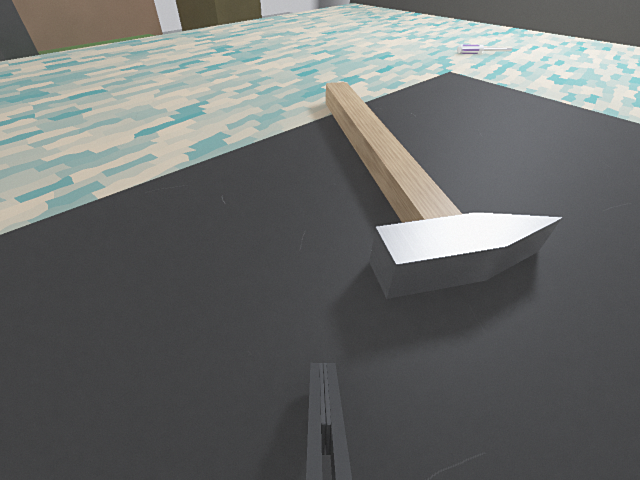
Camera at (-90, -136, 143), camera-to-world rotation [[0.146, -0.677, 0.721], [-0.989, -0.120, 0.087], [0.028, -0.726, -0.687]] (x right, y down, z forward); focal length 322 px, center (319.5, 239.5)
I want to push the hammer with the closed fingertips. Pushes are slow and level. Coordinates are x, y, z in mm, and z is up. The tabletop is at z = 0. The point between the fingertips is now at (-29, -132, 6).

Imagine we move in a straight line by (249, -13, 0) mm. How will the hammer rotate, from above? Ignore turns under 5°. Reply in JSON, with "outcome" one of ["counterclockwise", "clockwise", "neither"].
{"outcome": "clockwise"}
